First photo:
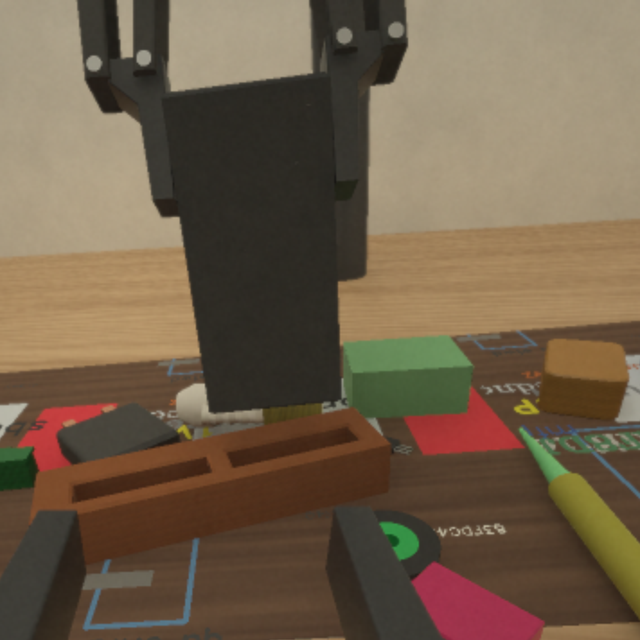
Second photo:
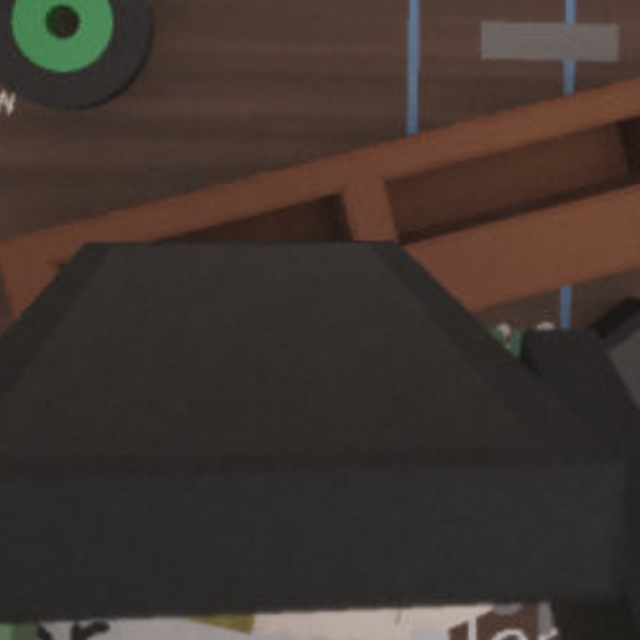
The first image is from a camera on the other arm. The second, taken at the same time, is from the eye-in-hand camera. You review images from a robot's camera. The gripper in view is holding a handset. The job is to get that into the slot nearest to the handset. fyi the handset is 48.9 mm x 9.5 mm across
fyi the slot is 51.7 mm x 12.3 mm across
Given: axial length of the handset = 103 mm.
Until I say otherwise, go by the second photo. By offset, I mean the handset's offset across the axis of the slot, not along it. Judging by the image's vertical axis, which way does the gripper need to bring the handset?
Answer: Down

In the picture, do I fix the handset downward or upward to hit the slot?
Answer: Fix it downward in the picture.

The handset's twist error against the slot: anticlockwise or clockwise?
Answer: The twist error is clockwise.

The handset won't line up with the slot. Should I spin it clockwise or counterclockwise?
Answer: Spin it 14° counterclockwise.

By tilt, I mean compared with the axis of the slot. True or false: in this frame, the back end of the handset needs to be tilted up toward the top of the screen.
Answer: True

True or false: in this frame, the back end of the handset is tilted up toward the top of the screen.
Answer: False

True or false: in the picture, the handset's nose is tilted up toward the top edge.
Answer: True

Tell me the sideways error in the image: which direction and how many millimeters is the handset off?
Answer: Right, 6.0 mm

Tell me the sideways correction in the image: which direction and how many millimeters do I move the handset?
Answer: Left, 6.0 mm

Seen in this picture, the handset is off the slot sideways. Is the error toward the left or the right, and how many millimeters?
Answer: Toward the right, 6.0 mm
